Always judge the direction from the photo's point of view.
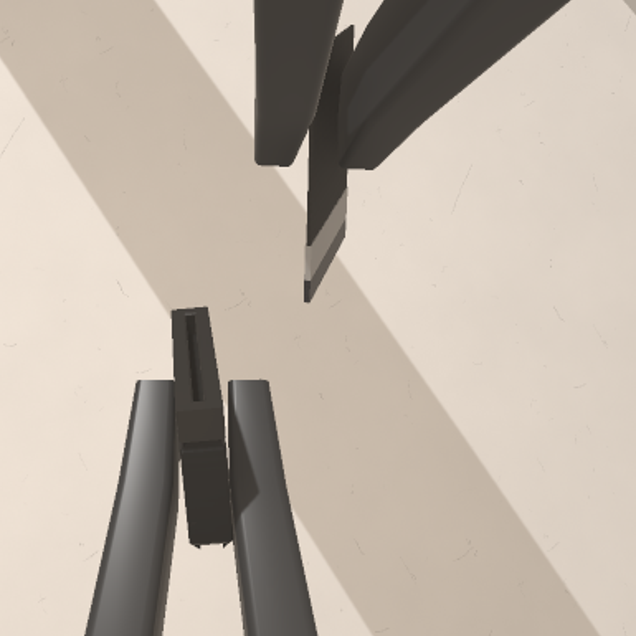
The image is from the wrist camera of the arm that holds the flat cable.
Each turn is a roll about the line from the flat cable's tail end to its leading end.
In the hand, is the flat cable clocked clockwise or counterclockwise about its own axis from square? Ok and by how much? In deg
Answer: Clockwise, 22.6 degrees
